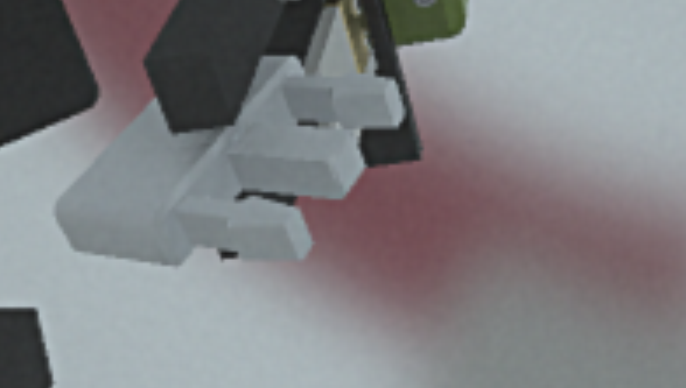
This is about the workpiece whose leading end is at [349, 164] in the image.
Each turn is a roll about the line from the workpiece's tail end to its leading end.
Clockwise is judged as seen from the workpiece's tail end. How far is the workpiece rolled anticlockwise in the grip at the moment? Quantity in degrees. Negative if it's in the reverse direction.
-4

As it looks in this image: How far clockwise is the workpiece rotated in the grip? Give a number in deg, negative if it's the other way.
-4

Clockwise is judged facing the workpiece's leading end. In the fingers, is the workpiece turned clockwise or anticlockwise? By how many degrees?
anticlockwise, 4°
